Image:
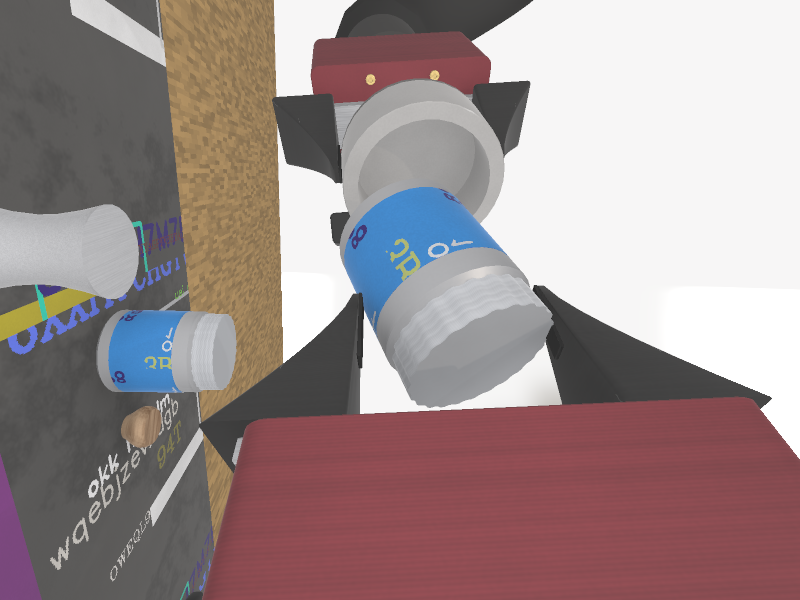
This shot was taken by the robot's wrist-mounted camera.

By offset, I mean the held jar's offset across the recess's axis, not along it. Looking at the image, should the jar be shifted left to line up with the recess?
No
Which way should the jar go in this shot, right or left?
It should go right.
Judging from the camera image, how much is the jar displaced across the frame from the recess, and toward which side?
15.2 mm toward the left
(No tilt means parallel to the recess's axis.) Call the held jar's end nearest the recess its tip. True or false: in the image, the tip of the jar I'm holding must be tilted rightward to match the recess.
True
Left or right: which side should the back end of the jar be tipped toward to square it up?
Left
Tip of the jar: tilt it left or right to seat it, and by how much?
Right by 14°
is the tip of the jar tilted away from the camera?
no
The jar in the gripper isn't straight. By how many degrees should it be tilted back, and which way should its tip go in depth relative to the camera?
8°, tip away from the camera
